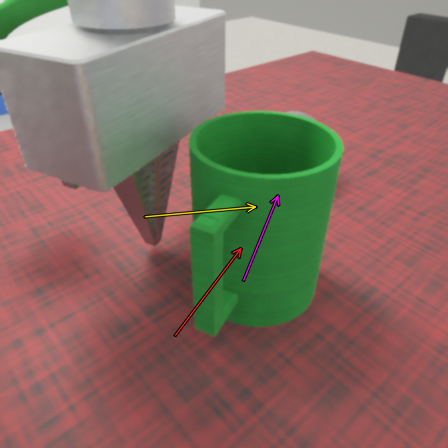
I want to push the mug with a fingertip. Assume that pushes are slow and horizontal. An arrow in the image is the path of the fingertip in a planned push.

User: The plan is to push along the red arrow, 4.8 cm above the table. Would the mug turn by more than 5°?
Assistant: No
